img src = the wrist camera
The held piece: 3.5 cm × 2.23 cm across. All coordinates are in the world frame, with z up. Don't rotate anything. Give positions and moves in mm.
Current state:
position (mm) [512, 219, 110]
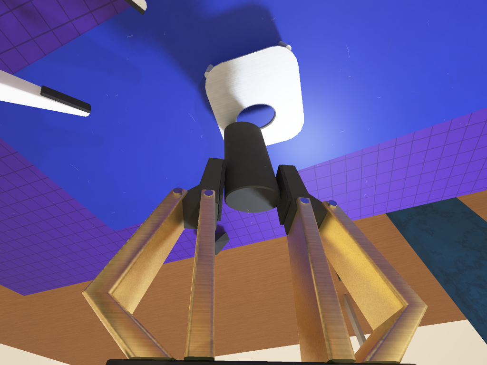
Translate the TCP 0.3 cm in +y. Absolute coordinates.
[512, 222, 110]
